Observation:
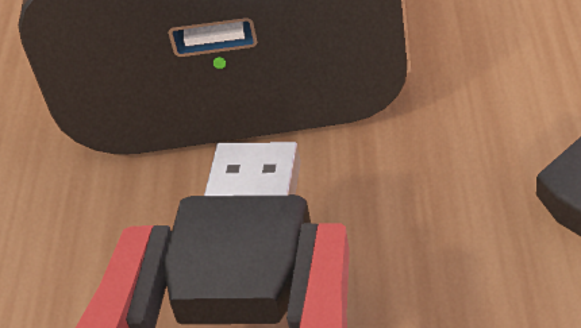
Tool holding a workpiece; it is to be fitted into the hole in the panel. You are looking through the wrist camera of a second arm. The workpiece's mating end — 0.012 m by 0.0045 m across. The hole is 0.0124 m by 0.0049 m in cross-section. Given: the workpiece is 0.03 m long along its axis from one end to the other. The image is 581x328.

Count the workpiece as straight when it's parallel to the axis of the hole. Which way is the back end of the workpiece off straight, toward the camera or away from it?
Away from the camera, by 2°.

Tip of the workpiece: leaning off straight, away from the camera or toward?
Toward

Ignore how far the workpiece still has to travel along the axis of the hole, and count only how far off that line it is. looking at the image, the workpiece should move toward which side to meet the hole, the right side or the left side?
the left side

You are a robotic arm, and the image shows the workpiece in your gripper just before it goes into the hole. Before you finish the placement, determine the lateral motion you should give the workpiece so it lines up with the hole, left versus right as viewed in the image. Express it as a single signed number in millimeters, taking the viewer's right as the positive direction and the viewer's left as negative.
-6.3 mm

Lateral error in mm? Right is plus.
6.3 mm

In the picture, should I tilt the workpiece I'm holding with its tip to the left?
Yes

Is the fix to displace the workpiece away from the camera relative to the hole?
No

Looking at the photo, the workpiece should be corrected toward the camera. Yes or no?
Yes

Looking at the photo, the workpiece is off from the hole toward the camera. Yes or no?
No
